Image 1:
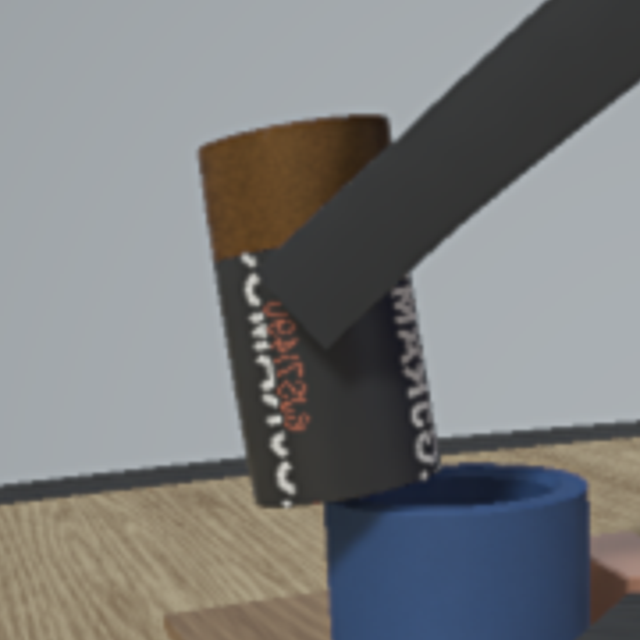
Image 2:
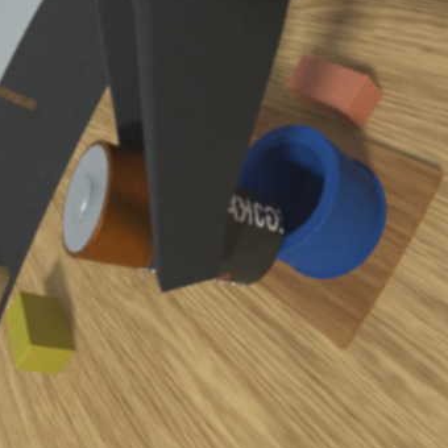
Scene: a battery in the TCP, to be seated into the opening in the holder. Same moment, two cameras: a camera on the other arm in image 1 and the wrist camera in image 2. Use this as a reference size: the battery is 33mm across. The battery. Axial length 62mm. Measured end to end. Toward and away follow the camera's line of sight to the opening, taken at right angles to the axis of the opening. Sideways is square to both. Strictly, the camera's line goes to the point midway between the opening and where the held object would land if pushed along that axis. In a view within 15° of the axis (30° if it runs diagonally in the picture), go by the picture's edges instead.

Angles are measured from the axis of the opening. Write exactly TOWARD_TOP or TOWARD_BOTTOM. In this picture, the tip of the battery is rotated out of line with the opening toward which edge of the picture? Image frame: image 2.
TOWARD_TOP
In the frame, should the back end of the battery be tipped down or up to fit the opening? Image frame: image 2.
up
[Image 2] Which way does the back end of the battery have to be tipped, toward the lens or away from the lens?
Toward the lens
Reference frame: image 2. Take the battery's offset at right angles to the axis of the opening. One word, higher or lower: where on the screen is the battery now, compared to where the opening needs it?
lower
